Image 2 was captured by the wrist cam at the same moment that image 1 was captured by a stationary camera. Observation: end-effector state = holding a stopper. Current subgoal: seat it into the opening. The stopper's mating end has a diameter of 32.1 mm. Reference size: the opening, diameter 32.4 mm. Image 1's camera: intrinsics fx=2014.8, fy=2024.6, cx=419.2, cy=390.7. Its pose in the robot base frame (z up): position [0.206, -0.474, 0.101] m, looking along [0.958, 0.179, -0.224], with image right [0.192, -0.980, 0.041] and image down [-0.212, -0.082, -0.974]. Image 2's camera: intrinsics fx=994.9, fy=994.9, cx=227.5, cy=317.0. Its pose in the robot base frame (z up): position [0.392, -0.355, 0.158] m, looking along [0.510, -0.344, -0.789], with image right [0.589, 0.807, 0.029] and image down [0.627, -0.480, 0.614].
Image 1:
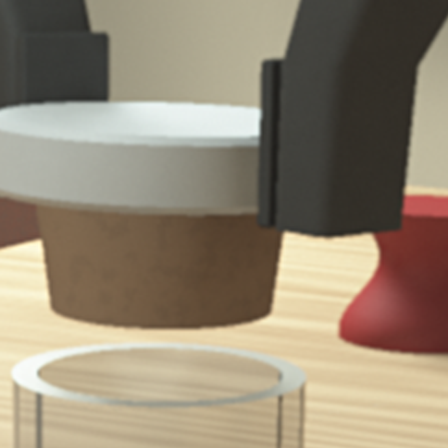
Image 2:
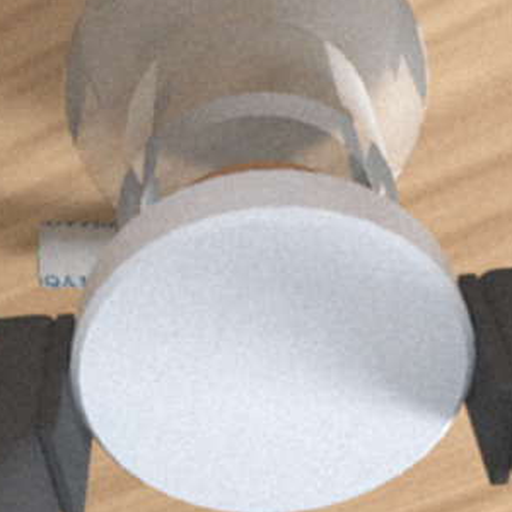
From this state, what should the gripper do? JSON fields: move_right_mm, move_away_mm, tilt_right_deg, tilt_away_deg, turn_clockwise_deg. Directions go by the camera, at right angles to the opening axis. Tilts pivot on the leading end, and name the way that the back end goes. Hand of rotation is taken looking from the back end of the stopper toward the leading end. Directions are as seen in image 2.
{"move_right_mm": 0.0, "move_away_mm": 0.0, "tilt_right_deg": 0, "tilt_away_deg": 0, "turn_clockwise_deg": 0}
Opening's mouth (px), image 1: (160, 372)
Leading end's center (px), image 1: (161, 308)
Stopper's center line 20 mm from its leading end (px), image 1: (163, 155)
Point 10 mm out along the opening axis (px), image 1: (161, 298)
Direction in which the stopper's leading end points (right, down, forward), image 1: [-0.04, 0.97, 0.22]
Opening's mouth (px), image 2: (257, 222)
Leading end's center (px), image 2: (261, 258)
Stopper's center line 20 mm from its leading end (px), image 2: (270, 357)
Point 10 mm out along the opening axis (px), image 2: (261, 263)
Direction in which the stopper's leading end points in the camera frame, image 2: [-0.03, -0.61, 0.79]
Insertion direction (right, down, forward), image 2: [-0.03, -0.61, 0.79]
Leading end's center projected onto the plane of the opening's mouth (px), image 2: (257, 222)
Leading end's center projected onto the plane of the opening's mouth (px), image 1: (161, 372)
